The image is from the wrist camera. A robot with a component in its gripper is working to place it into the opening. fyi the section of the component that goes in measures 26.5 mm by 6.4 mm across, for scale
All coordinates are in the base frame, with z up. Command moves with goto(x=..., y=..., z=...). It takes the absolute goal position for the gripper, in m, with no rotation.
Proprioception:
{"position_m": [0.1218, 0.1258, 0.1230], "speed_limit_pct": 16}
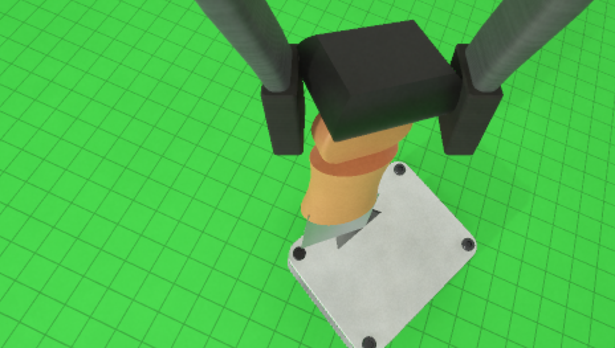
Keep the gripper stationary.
goto(x=0.1218, y=0.1258, z=0.1230)
